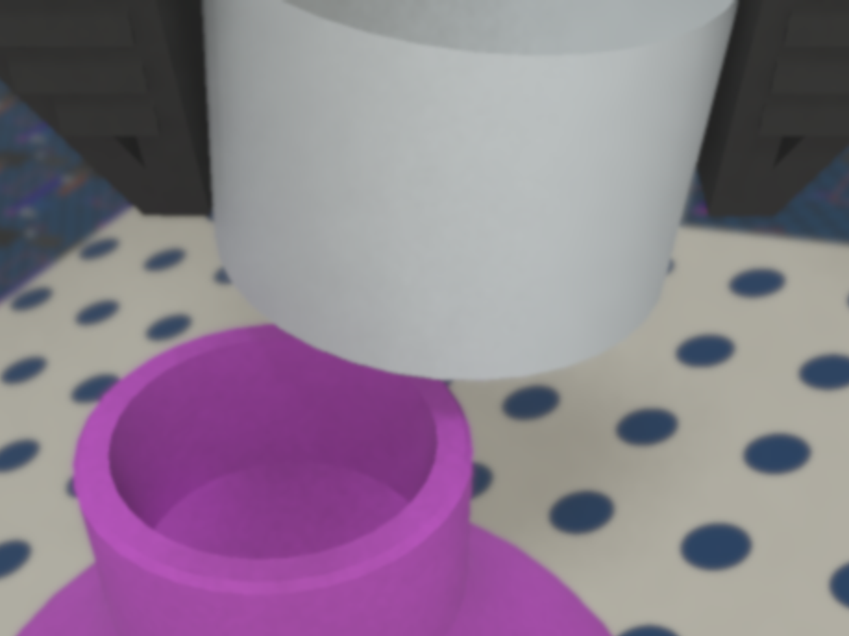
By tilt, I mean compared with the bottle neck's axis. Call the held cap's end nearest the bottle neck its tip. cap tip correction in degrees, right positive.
4
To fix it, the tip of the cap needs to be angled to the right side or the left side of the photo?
It needs to be angled to the right side.
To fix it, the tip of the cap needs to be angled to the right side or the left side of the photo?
It needs to be angled to the right side.
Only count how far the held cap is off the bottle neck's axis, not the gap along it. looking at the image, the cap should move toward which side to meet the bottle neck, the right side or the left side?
the left side
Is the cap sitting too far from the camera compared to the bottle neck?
Yes
